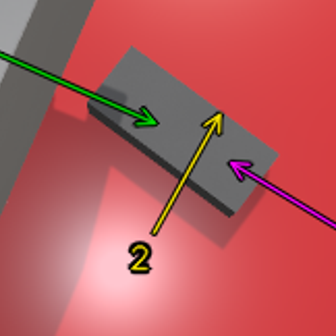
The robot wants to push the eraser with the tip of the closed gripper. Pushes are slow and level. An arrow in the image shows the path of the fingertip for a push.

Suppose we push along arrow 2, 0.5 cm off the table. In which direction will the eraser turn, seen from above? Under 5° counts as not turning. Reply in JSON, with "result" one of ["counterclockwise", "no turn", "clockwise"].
{"result": "counterclockwise"}
